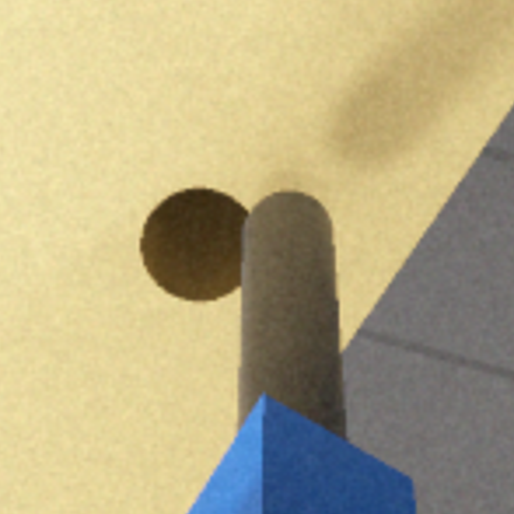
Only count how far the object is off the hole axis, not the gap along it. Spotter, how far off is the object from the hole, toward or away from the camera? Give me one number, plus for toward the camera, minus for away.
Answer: +3 mm

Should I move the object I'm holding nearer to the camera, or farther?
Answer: I should move it farther.

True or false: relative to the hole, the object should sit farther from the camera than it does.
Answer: True

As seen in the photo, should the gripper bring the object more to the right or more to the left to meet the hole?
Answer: It should bring it more to the left.

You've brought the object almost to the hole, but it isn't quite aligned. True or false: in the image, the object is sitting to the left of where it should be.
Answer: False

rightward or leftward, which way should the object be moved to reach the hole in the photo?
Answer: leftward
